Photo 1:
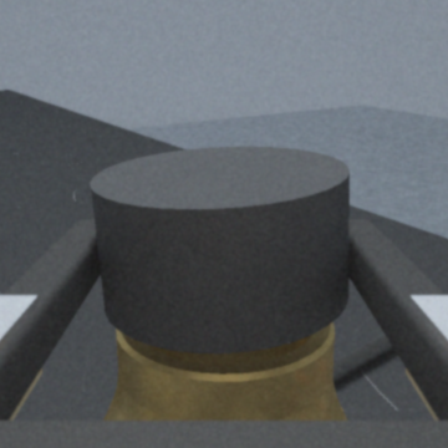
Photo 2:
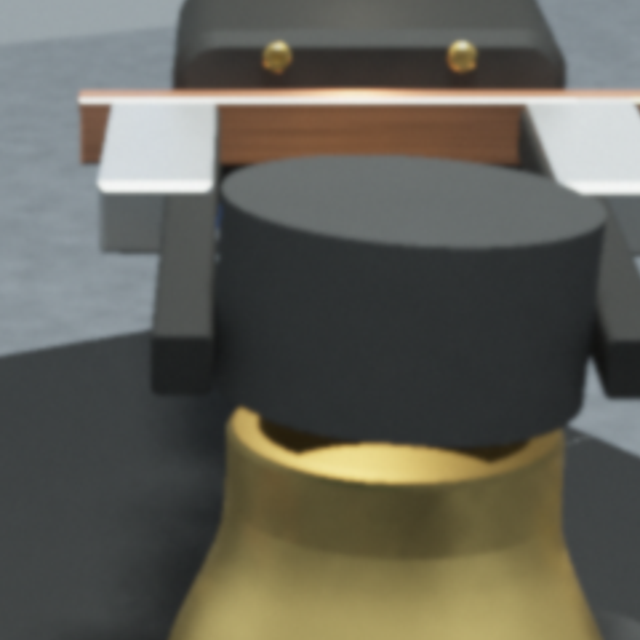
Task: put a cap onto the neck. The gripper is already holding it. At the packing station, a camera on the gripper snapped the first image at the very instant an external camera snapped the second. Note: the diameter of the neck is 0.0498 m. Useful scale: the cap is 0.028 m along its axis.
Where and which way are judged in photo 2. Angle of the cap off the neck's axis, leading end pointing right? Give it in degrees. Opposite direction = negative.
-3
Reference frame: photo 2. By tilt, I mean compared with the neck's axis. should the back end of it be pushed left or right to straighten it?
left
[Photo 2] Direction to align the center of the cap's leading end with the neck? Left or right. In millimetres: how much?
0 mm
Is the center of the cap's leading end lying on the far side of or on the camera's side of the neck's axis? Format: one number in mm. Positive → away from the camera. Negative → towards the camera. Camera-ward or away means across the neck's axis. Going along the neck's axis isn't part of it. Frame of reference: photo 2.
0
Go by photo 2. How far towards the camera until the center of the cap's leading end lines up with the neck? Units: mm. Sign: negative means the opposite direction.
0
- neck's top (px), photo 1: [225, 319]
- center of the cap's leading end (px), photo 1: [226, 294]
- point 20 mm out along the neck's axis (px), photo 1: [225, 236]
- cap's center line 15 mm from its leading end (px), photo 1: [222, 231]
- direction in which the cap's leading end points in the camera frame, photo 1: [0.05, 0.96, 0.29]
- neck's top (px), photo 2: [394, 424]
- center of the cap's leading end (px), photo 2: [394, 385]
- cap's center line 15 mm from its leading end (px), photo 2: [403, 287]
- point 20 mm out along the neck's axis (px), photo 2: [398, 295]
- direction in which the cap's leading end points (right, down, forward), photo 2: [-0.03, 0.94, 0.33]
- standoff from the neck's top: 6 mm
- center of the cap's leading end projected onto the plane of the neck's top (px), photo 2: [393, 425]
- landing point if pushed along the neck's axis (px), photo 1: [226, 319]
